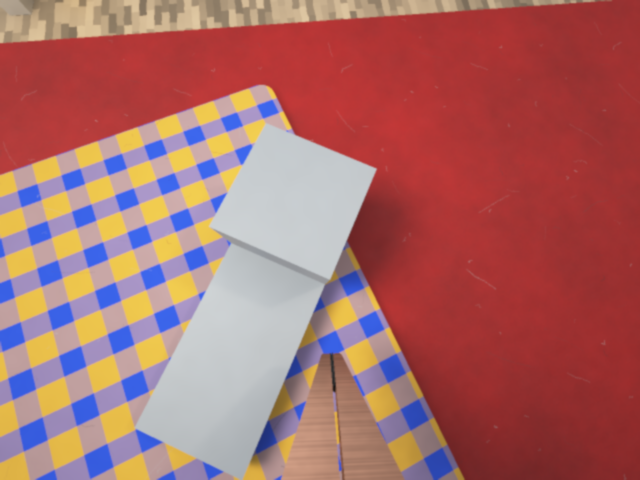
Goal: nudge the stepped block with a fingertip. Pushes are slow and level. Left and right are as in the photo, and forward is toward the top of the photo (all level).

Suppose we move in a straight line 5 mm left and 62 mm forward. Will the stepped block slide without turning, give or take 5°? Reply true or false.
false

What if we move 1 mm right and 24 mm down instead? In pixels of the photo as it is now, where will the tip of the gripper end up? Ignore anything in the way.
[330, 346]

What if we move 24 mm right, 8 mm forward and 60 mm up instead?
[456, 371]

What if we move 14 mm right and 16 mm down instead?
[355, 349]

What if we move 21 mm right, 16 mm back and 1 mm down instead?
[378, 394]
